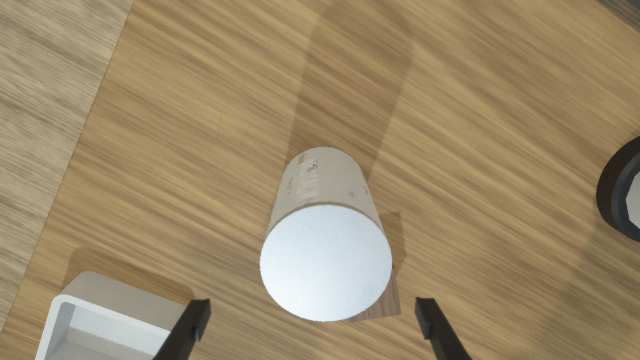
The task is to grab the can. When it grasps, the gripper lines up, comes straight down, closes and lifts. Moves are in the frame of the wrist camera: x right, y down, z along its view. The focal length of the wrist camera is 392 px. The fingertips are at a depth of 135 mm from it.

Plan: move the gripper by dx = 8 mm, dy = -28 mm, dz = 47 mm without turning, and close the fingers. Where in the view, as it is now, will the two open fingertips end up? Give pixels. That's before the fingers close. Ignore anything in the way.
(255, 213) and (406, 212)

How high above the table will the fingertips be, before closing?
127 mm

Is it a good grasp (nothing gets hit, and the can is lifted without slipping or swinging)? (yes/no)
no

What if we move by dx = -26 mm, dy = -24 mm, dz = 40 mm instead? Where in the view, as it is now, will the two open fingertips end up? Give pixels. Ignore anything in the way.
(177, 223) and (335, 223)
